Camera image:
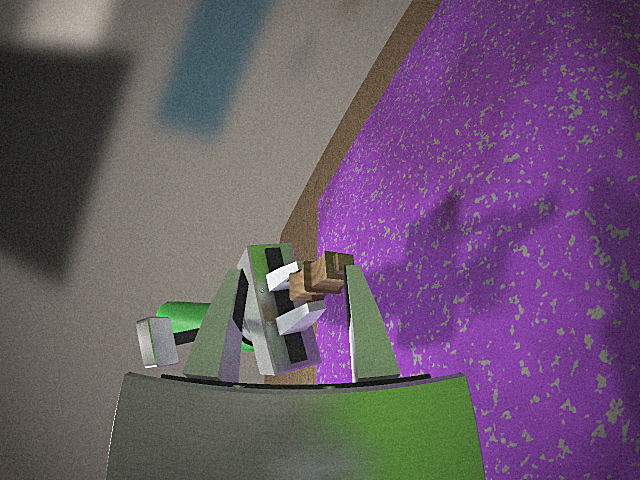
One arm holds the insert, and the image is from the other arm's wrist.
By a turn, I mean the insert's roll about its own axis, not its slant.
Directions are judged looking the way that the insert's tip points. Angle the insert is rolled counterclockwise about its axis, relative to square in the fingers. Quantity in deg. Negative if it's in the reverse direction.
12
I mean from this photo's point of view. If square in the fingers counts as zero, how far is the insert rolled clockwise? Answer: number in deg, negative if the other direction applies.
12
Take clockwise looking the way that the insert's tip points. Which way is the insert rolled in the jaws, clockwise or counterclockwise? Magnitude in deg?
12° counterclockwise
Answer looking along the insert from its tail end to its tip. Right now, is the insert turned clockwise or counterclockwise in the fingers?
counterclockwise
